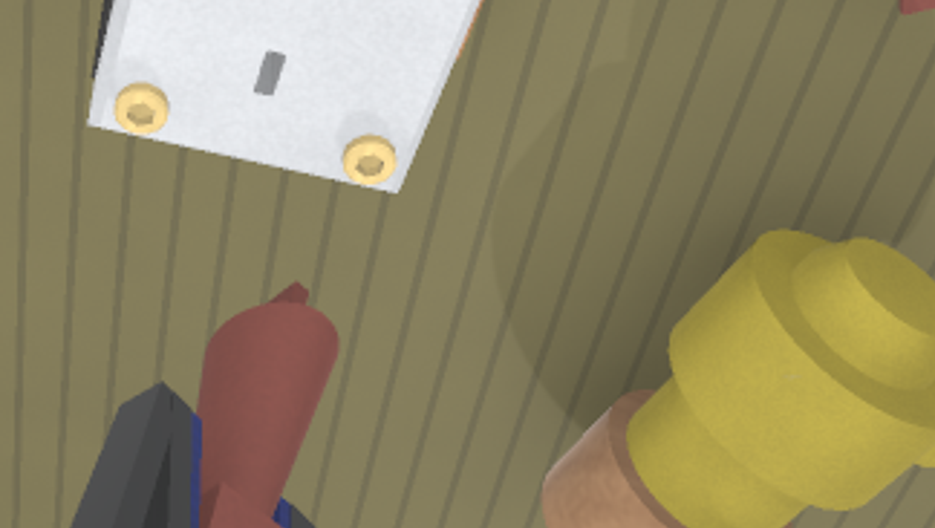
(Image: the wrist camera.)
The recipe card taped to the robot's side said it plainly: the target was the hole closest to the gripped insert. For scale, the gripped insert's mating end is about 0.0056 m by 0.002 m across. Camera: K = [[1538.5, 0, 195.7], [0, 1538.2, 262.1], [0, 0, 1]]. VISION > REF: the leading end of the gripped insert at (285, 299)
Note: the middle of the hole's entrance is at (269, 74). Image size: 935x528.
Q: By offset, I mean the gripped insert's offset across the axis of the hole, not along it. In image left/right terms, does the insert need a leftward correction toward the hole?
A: Yes

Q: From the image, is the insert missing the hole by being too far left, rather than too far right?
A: No

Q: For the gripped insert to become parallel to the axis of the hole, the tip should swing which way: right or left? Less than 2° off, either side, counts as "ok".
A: left

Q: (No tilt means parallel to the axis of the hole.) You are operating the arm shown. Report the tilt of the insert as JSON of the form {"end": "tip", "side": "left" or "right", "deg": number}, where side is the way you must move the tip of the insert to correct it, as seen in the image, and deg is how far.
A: {"end": "tip", "side": "left", "deg": 10}

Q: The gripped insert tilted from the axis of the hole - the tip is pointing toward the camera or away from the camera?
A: away

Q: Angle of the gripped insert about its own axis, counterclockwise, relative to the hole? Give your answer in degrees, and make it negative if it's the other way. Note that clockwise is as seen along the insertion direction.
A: -26

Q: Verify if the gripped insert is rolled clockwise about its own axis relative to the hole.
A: yes

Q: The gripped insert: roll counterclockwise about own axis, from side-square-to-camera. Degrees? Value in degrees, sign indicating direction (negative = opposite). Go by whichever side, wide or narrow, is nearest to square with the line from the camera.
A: -31

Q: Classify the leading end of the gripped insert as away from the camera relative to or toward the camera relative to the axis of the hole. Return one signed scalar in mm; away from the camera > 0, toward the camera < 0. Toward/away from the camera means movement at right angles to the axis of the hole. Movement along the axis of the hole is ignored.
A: 7.5

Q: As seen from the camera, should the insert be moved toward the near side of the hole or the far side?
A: near
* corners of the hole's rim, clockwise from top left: (266, 50), (286, 55), (272, 97), (253, 93)
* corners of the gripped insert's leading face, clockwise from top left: (260, 307), (296, 279), (311, 291), (274, 318)
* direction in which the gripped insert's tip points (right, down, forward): [0.21, -0.60, 0.77]
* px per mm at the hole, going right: 8.8
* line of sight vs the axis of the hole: 34°
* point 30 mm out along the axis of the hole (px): (267, 245)
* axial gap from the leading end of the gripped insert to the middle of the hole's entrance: 29.8 mm
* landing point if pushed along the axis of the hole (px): (285, 127)
